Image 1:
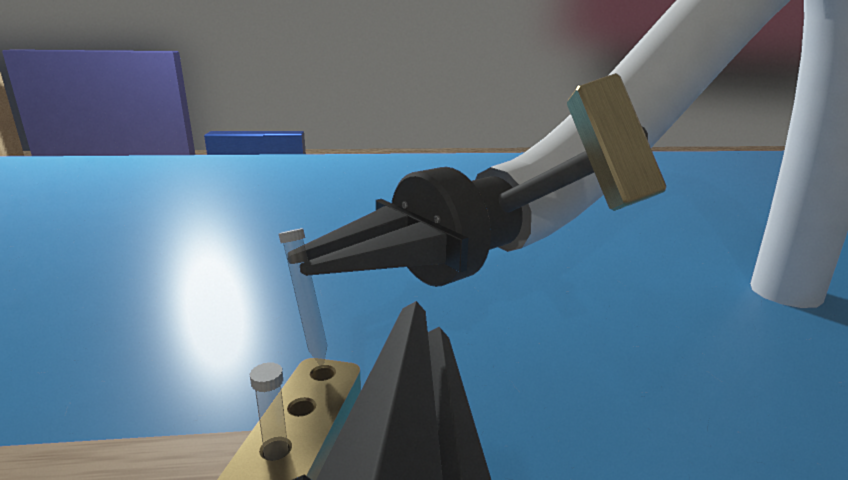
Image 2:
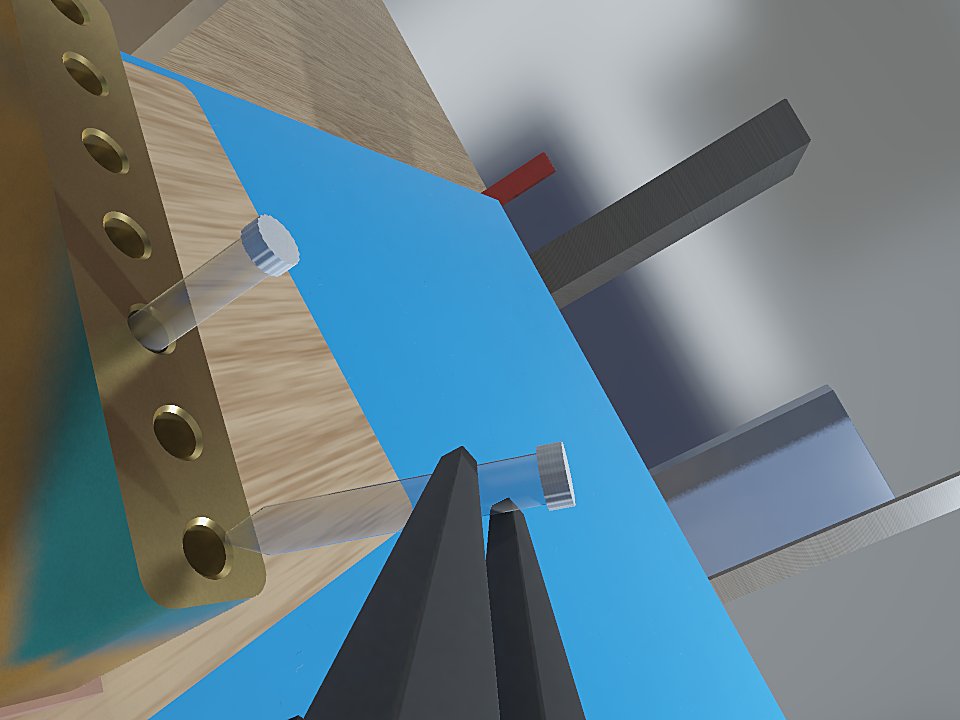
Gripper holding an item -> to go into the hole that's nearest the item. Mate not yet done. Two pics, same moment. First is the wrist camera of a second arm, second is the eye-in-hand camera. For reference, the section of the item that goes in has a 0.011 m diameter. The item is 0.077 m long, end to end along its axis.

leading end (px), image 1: [321, 364]
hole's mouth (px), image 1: [322, 372]
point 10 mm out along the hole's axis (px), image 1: [321, 358]
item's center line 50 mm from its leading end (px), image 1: [301, 279]
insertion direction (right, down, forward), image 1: [-0.01, 0.93, 0.38]
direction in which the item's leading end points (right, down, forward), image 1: [0.20, 0.97, 0.11]
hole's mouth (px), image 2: [208, 548]
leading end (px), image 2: [227, 538]
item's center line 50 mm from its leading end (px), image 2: [442, 497]
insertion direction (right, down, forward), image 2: [-0.82, 0.47, 0.31]
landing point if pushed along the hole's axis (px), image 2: [210, 548]
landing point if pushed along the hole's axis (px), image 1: [322, 372]
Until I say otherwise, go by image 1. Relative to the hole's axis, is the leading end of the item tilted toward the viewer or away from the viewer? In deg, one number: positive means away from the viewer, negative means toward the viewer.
-18
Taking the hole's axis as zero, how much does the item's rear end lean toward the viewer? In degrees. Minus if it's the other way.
-18
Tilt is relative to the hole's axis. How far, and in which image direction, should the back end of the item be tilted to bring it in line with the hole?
8° to the right
